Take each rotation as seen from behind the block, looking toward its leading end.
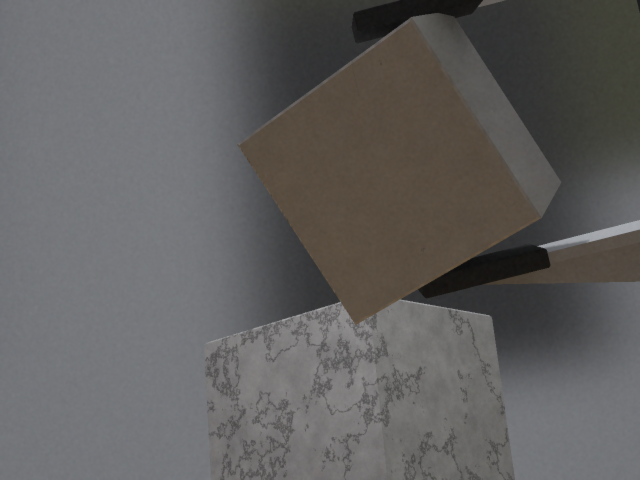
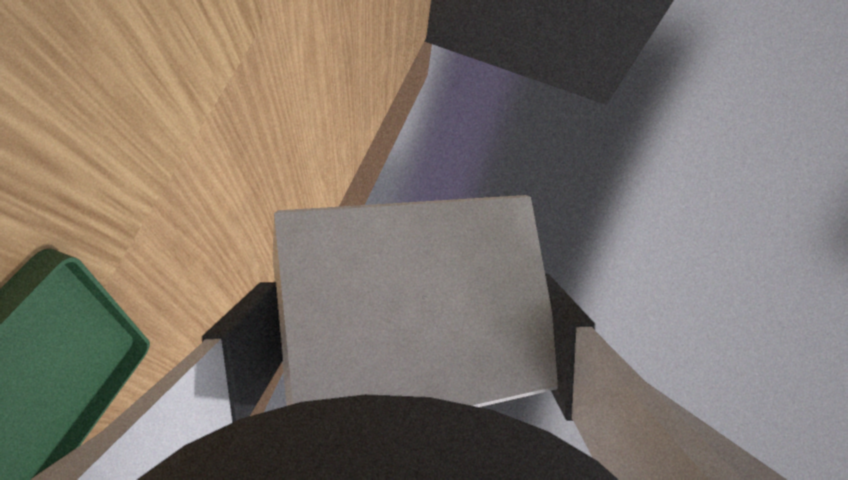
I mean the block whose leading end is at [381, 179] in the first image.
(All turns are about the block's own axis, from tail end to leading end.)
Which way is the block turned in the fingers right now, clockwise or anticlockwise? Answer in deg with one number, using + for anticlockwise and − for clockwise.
-18

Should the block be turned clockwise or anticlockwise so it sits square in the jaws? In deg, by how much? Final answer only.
18° anticlockwise

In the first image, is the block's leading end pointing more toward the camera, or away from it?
Toward
